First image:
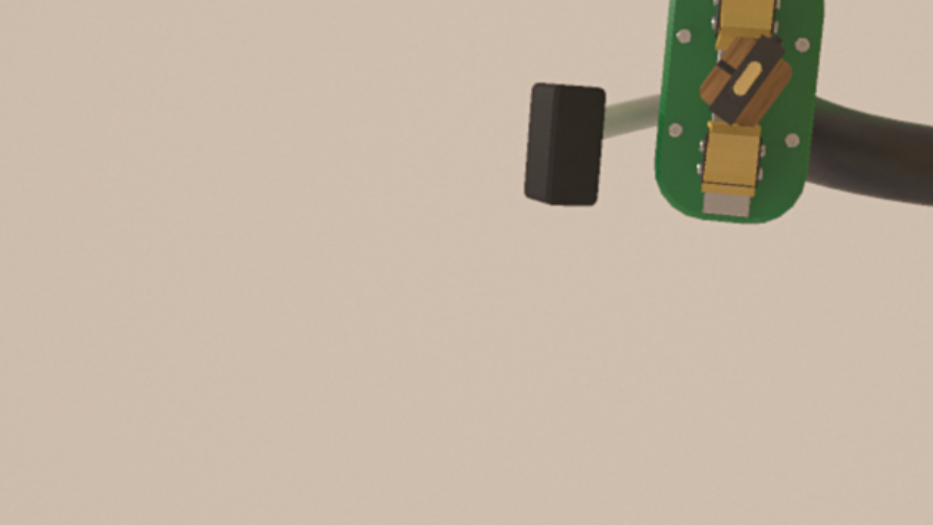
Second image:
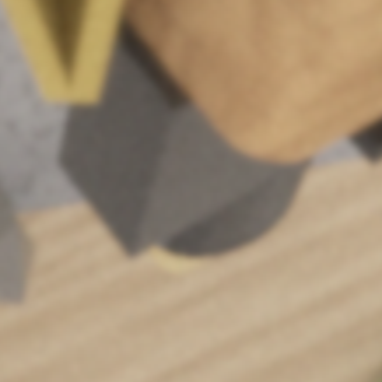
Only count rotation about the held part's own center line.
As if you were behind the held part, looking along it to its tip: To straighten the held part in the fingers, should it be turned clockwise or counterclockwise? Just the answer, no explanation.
Clockwise

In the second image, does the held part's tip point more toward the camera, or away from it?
Away

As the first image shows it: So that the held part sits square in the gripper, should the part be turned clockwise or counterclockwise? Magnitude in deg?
Counterclockwise, 30°
